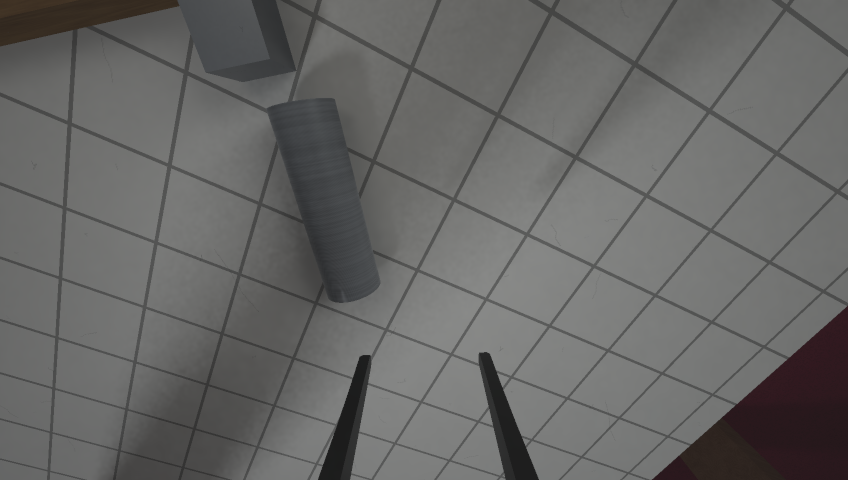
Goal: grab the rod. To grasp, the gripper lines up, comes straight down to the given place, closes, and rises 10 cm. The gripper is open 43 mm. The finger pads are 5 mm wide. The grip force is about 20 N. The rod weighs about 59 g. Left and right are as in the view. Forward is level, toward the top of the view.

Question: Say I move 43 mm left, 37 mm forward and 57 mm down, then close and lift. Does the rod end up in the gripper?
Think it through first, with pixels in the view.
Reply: Open fingertips: [302, 227] and [383, 225]
Their height above the table: 11 mm
Way in: clear.
The fingers overlap it by 19 mm from their tips.
Width at the pads: 30 mm
Once gripped, the pads press on it about 10° from head-on.
Weight: about 59 g
Center of mass: [330, 206], 12 mm horizontally from the middle of where it's gripped
The pads can hold that.
Answer: Yes

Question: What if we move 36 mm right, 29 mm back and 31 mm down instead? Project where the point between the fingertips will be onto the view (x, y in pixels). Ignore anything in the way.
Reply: [491, 359]

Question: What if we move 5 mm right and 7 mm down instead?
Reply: [437, 345]

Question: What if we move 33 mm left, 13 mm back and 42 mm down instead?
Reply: [363, 322]

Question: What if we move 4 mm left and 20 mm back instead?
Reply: [415, 395]
